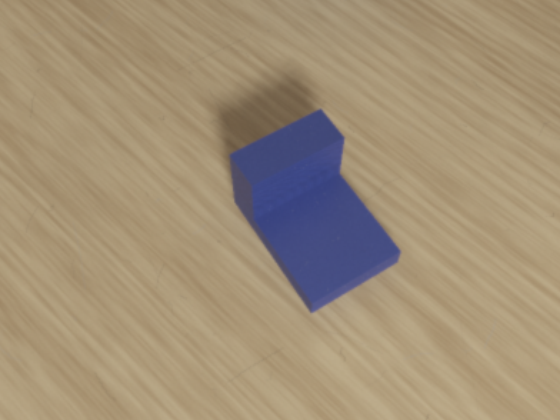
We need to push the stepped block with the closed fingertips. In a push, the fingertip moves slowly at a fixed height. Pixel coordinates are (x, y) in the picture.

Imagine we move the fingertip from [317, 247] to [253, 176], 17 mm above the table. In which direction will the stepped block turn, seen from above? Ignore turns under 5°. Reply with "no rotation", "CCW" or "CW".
CW
